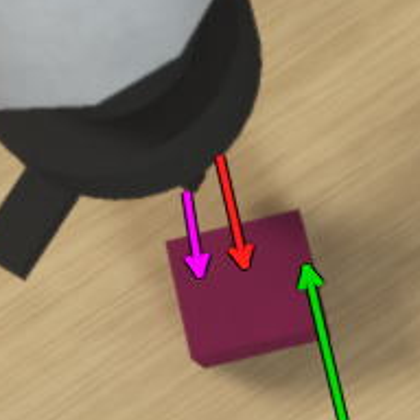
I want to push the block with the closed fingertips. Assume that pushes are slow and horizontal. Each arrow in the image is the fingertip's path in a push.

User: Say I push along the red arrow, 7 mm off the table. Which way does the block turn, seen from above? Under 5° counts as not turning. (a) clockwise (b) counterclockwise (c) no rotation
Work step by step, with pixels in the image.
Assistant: The push goes from [219, 157] to [244, 265].
In the image, it goes mostly down.
The center of mass is at [250, 290]. Projected to the push's height, it's at [253, 295].
The push's line passes through the center of mass.
Pushing down, through the center of mass, slides it with almost no turn.
Answer: c
